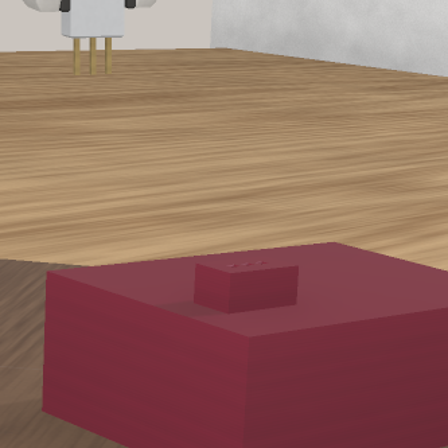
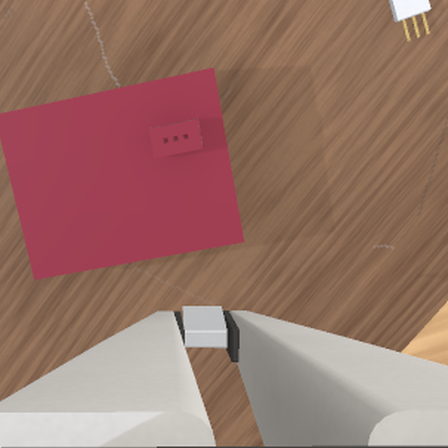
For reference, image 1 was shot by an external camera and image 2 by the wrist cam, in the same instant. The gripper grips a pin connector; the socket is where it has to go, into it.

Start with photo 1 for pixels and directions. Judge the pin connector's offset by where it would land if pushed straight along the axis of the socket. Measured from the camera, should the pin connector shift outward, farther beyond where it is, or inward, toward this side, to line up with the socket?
Inward
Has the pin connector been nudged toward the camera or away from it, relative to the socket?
Away from it
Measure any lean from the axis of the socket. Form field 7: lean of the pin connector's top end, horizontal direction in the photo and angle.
Left, 2°
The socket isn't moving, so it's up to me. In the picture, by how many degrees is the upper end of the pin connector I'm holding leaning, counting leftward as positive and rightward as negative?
2°
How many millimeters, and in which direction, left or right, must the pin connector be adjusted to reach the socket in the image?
23 mm, right
